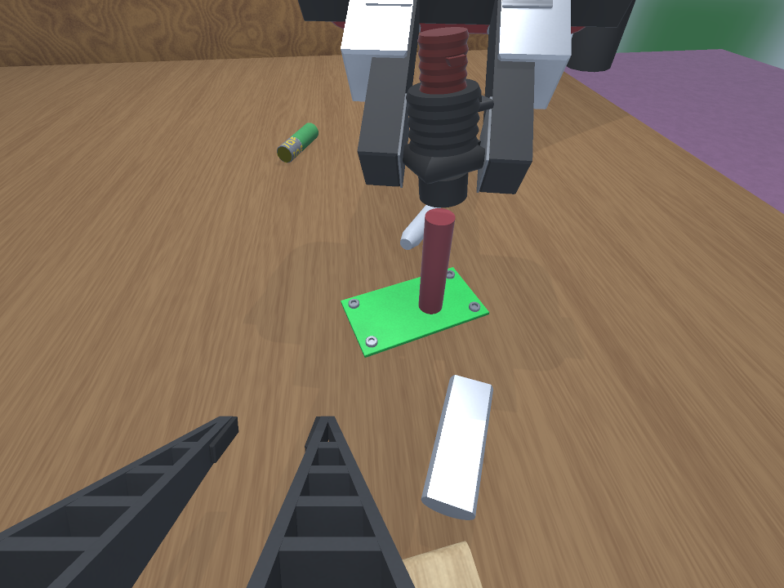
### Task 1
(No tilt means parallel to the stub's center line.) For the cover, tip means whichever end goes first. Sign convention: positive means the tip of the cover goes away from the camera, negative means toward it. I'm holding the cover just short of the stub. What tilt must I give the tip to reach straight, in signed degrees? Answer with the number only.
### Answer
2
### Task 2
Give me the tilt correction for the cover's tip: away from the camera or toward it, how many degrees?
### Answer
Away from the camera, 2°
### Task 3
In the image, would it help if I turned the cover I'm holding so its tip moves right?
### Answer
No
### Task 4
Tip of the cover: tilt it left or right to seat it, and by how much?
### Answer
Left by 6°
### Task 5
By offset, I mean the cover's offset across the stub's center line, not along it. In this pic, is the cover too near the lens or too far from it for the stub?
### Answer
Too near
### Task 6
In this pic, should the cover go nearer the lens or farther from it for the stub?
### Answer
Farther
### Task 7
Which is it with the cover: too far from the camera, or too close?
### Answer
Too close to the camera, 2.4 mm.
